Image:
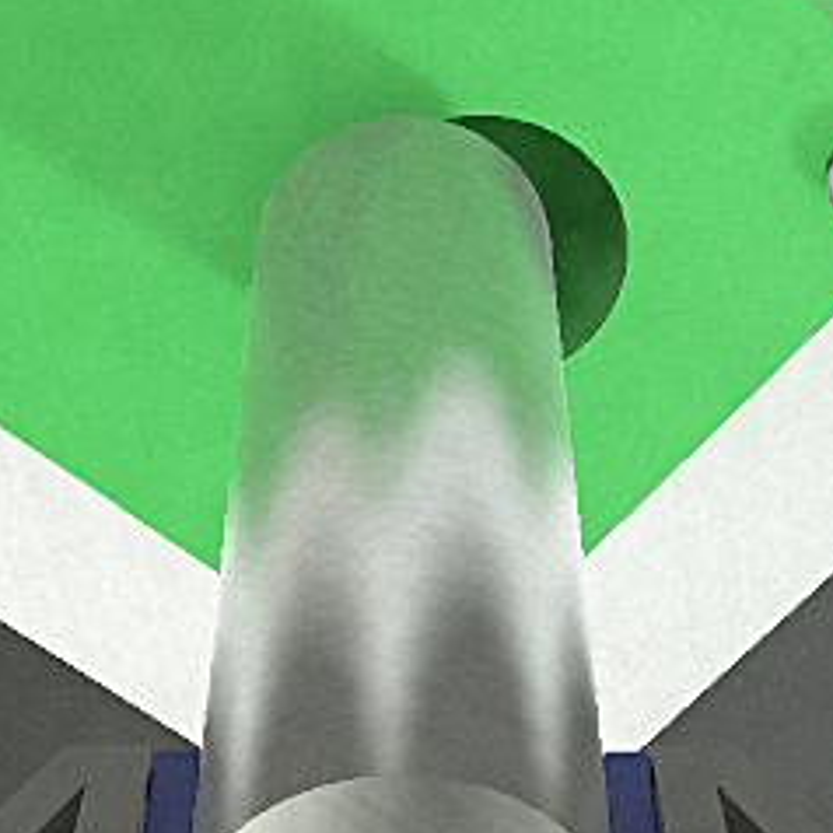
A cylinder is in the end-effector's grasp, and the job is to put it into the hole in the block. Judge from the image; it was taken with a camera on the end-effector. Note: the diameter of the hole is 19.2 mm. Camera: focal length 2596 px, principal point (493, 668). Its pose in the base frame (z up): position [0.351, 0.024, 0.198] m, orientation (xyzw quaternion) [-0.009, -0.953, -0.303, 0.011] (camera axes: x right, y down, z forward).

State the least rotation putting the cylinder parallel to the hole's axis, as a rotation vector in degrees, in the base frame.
[0, 0, 0]

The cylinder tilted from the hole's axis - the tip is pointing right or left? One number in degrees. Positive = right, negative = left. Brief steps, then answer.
Tip at (403, 253)
50 mm back along its center line: (402, 719)
If it were straight, that would be at (402, 719)
The difference has a component of 0.0 px right
At about 20.91 px/mm, that's 0.0 / 20.91 = 0.0 mm
Its rear end leans asin(0.0 / 50) = 0° that way
So: 0

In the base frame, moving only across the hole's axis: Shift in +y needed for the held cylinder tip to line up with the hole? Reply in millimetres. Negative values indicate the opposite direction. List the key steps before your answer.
Move right ≈ 4.9 mm, along [-1.00, 0.00, 0.00]
Move away from the camera ≈ 1.4 mm, along [0.00, 1.00, 0.00]
y: 4.9 × 0.0 + 1.4 × 1.0 = 1.4 mm
So: 1.4

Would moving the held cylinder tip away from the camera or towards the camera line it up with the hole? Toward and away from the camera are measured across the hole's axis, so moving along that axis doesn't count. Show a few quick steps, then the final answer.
Tip at (403, 253), hole at (480, 254)
Gap along the axis ≈ 2.6 mm
Pushed straight in, it lands at (403, 235)
Its miss has a component of 20.3 px towards the camera
Scale that way ≈ 14.11 px/mm
Offset = 20.3 / 14.11 = 1.4 mm
So: away

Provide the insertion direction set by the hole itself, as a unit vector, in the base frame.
[0.00, 0.00, -1.00]

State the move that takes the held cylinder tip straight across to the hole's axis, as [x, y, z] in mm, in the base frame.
[-4.9, 1.4, 0.0]

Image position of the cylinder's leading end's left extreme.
(256, 257)

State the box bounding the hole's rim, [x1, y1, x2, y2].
[332, 115, 628, 384]

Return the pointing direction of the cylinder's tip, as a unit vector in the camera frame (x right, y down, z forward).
[-0.03, -0.58, 0.82]
